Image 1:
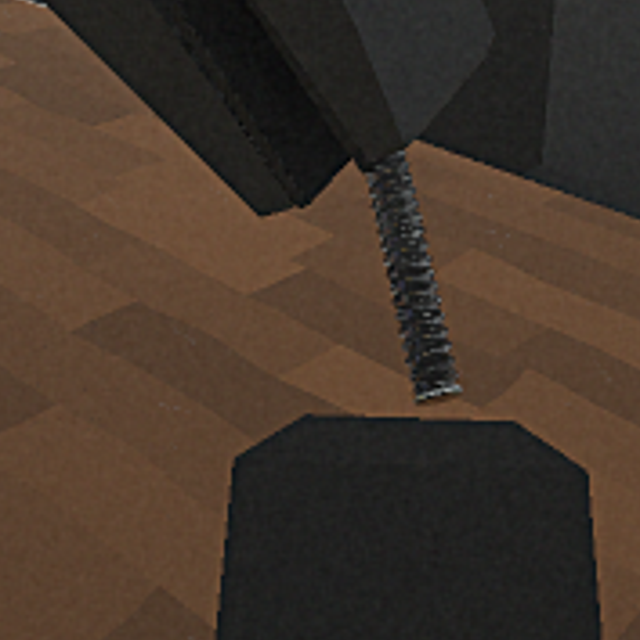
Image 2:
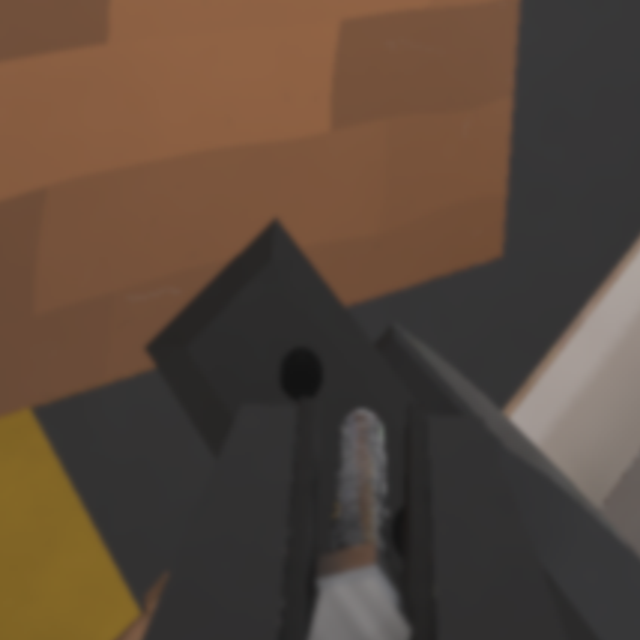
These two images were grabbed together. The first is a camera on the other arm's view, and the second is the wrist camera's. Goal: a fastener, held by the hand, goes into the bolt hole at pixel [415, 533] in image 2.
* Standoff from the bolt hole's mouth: 8 mm
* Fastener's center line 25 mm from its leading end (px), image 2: (358, 620)

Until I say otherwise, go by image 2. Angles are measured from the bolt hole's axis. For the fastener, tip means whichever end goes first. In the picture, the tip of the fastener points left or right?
right

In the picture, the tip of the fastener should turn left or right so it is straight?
left
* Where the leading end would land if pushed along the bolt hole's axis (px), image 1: (440, 554)
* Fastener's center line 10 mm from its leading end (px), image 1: (398, 220)

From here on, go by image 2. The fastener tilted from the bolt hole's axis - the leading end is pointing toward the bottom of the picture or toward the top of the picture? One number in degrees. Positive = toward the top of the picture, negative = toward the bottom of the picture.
17.0
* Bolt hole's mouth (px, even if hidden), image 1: (433, 517)
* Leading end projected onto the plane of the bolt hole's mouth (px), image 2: (357, 440)
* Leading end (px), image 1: (439, 400)
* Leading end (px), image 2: (361, 435)

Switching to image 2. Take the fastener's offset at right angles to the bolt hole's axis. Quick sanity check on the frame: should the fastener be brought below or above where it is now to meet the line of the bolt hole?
Below

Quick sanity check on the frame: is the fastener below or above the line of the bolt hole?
Above
